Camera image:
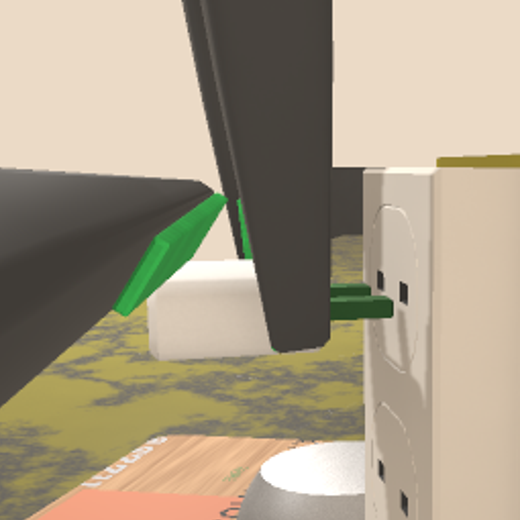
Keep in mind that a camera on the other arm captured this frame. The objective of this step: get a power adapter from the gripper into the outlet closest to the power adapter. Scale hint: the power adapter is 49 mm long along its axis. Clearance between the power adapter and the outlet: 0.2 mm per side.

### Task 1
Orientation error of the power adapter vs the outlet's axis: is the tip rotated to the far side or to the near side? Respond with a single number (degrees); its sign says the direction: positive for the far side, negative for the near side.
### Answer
0

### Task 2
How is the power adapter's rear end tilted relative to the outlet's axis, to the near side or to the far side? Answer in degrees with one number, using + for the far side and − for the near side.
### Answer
0

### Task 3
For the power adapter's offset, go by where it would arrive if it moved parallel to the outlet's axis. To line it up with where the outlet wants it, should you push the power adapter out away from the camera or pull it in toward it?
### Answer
Pull in

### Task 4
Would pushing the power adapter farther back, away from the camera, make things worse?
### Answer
Yes

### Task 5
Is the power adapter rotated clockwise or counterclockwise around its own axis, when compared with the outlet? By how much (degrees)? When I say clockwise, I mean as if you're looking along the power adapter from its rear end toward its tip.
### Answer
0 degrees

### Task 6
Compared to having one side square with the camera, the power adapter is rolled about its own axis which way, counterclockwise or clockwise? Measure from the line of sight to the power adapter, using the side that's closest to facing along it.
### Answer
clockwise
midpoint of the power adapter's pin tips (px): (379, 299)
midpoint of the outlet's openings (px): (391, 286)
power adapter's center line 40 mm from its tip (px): (196, 306)
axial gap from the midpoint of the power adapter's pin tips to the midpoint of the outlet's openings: 1.9 mm
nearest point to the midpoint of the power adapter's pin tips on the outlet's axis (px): (383, 287)
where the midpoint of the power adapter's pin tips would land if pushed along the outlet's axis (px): (387, 298)
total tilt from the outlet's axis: 0 degrees
